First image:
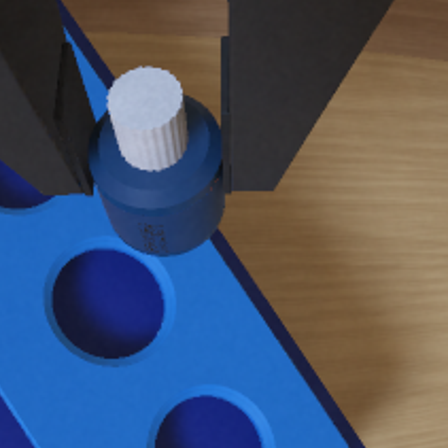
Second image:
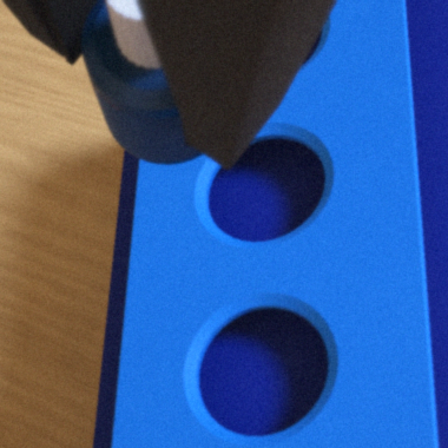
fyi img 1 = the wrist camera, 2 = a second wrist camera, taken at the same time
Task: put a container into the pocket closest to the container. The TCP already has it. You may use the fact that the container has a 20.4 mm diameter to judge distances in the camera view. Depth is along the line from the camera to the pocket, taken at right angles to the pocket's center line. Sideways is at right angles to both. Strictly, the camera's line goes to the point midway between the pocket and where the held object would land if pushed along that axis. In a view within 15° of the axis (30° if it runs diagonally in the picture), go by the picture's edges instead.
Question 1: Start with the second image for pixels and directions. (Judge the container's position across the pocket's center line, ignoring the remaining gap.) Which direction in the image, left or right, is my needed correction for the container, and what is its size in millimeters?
Right, 8 mm
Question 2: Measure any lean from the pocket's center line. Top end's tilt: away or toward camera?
toward
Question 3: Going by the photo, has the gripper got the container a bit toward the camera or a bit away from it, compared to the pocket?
A bit toward the camera, 1 mm.
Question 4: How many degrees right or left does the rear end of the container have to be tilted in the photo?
10.2° left.
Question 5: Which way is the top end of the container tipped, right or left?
It's tipped right.
